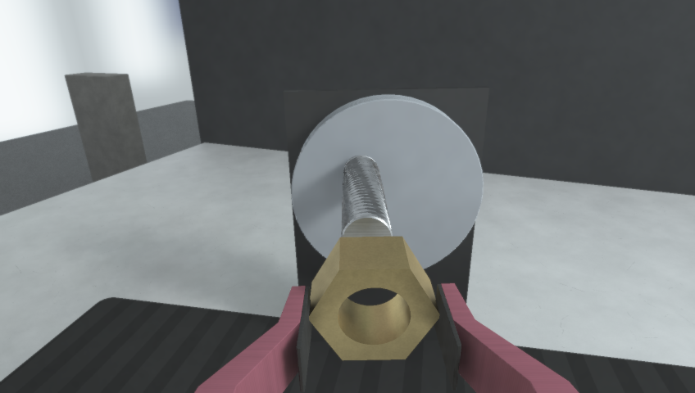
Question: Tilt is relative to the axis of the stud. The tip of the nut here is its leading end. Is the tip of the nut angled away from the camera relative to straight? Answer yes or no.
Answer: no
